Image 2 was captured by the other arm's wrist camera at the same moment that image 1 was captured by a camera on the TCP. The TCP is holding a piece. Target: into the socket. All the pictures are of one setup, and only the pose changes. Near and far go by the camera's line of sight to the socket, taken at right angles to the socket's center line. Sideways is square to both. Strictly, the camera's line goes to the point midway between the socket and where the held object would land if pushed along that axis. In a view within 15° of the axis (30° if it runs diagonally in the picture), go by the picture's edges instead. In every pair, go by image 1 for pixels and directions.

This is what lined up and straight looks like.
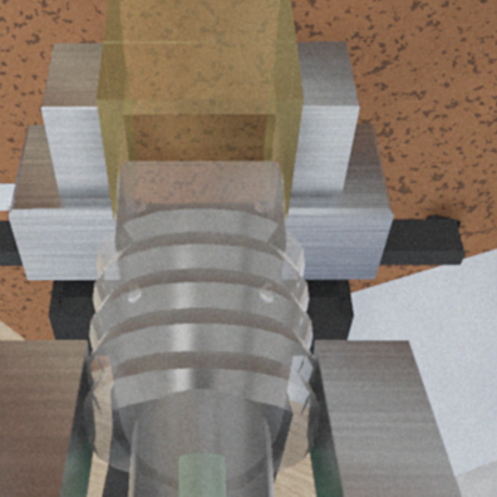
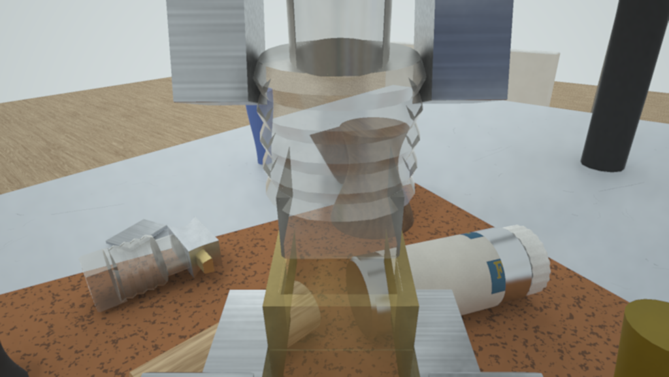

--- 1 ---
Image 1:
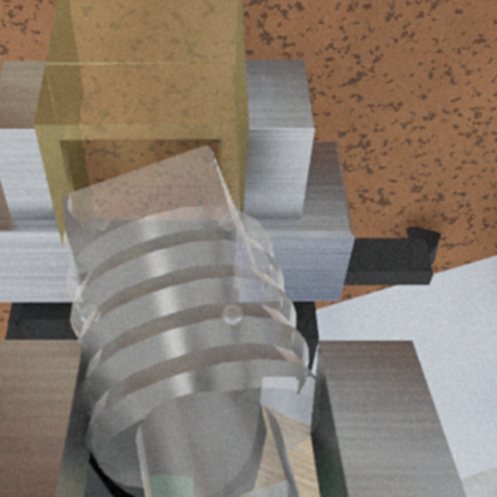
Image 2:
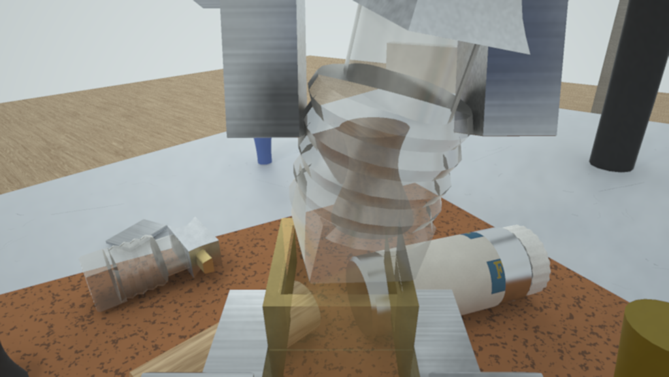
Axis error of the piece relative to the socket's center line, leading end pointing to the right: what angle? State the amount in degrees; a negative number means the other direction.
-13

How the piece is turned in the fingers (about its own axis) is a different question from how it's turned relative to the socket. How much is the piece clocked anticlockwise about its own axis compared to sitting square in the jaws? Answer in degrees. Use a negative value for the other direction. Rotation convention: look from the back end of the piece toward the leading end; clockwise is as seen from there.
15

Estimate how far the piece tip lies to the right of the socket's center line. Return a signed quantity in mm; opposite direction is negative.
2

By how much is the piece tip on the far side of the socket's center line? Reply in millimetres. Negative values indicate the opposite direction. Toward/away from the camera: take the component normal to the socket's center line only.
1
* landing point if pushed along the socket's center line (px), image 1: (158, 194)
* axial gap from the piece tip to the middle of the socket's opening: 3 mm

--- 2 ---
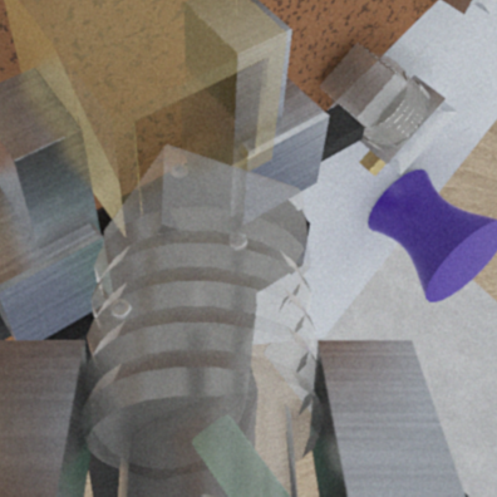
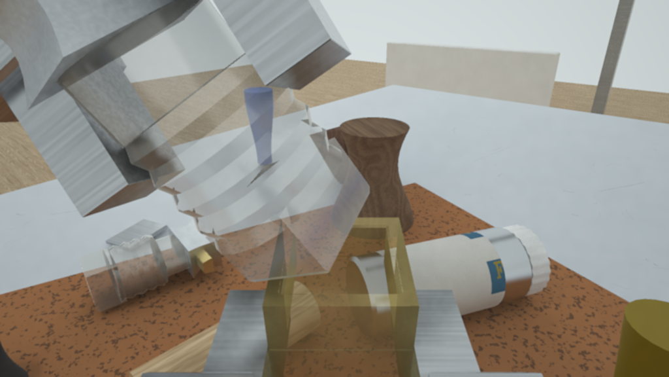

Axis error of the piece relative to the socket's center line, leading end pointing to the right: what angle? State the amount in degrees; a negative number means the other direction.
30

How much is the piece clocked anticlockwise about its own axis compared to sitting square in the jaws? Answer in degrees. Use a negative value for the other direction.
-27

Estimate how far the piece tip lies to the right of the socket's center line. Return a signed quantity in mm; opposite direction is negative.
-8

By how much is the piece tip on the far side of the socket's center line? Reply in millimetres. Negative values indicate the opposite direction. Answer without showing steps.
1
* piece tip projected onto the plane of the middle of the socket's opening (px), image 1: (172, 171)
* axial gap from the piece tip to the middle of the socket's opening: 9 mm
